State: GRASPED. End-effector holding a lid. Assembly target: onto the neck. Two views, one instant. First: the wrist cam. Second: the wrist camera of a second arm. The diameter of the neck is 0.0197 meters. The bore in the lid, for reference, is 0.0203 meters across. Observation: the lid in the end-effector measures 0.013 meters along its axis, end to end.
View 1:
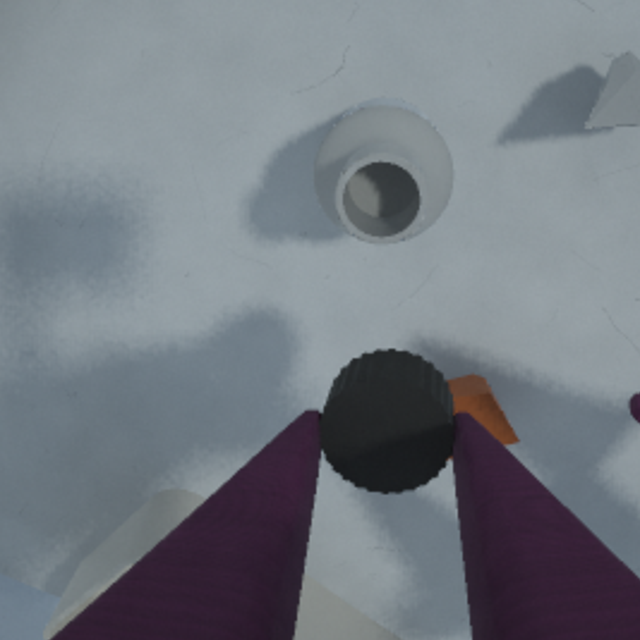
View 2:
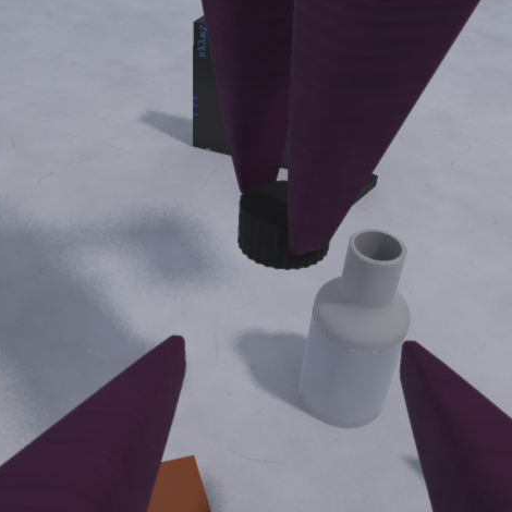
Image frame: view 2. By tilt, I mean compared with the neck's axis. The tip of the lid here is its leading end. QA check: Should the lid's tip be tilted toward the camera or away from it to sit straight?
The tip should be tilted 4° away from the camera.

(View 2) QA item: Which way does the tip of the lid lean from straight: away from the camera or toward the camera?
The tip leans 4° toward the camera.

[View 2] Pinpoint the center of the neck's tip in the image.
(378, 245)

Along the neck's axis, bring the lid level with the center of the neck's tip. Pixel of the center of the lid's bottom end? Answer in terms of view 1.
(391, 373)

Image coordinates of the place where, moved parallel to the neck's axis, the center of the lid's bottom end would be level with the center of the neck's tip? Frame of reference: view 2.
(278, 282)

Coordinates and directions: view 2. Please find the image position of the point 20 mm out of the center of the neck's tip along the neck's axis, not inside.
(390, 195)

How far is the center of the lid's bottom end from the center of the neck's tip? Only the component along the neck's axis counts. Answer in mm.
15.1 mm

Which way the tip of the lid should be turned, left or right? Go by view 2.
It should be turned to the left.

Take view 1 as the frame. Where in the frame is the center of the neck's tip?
(381, 199)

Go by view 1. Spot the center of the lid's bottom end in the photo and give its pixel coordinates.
(391, 405)

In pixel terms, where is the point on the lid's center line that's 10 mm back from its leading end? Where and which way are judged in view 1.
(387, 429)

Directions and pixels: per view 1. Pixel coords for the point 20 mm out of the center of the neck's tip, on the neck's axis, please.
(379, 222)

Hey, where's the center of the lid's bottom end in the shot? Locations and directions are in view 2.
(283, 242)

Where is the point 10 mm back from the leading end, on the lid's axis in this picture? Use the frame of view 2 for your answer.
(286, 212)

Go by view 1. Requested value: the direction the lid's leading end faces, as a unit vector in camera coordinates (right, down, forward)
[0.09, -0.31, 0.95]

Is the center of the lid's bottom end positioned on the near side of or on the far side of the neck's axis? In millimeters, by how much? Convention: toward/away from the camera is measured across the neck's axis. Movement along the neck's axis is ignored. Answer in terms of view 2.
28.0 mm to the near side

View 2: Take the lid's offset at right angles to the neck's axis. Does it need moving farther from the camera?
Yes.

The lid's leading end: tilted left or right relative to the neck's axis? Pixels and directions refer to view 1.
right

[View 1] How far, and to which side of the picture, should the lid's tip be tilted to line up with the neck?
4° to the left
